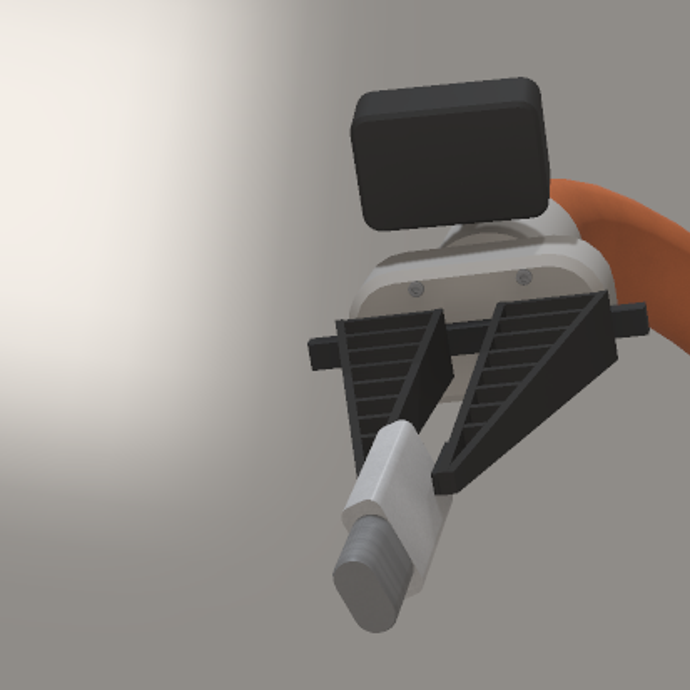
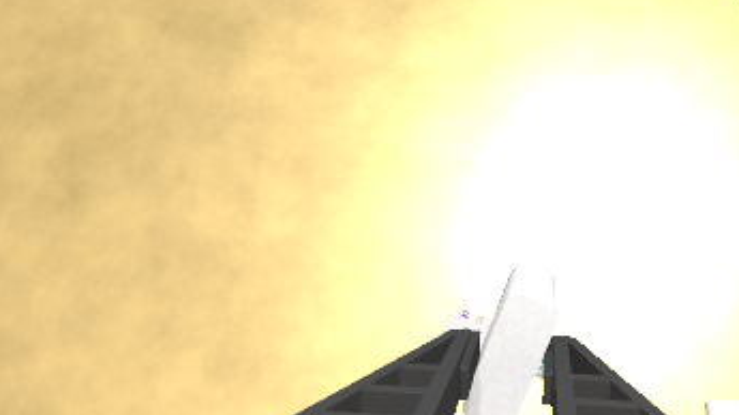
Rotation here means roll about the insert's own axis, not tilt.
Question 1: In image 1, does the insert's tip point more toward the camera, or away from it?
Toward
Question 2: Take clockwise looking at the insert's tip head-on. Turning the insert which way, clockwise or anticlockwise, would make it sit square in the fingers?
Clockwise
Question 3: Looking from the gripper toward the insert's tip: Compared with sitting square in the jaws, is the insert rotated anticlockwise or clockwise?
Clockwise
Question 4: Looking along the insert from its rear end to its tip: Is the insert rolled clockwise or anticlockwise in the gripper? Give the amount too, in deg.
Clockwise, 20 deg
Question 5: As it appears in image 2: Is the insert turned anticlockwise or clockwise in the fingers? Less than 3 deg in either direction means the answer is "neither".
Clockwise
